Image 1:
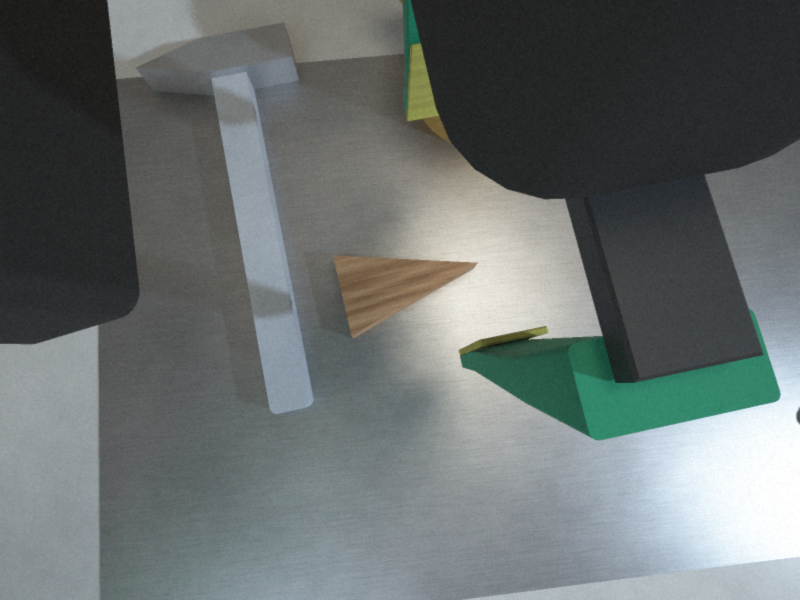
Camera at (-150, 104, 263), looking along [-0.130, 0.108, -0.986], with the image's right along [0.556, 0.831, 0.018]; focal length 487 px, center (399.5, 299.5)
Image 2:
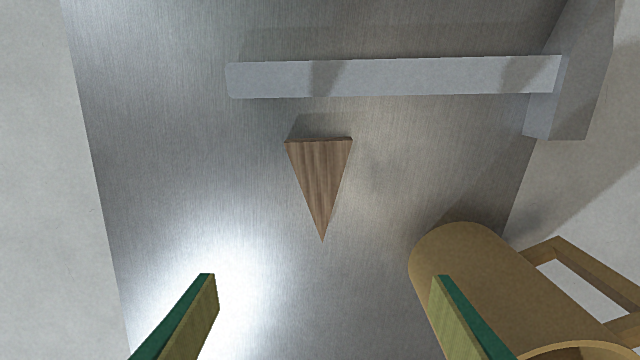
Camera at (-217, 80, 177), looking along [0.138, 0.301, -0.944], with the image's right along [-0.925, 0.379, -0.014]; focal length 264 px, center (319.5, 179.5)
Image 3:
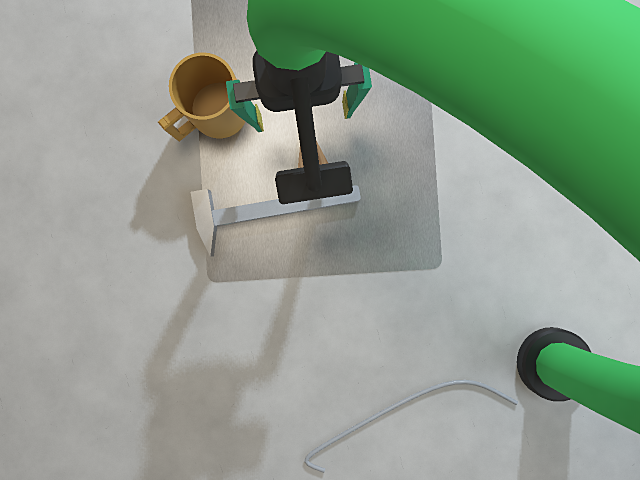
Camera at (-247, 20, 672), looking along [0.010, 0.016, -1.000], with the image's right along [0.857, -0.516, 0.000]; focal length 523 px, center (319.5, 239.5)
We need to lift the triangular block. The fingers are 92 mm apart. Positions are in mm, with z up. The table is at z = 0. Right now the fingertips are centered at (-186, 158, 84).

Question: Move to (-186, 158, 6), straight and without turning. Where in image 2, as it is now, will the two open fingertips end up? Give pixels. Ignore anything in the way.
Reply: (259, 212) and (388, 212)

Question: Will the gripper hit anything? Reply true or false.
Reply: false

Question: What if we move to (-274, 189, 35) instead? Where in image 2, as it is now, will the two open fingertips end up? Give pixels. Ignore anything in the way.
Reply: (401, 227) and (555, 228)

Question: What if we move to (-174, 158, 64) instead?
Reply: (213, 268) and (391, 270)

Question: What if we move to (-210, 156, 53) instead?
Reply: (278, 232) and (450, 233)

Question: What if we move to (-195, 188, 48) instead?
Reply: (279, 279) and (434, 281)

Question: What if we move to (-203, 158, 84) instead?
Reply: (253, 279) and (469, 281)

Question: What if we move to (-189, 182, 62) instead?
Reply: (261, 292) and (431, 294)

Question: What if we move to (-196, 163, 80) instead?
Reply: (247, 285) and (451, 287)

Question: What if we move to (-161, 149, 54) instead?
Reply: (191, 251) and (359, 253)
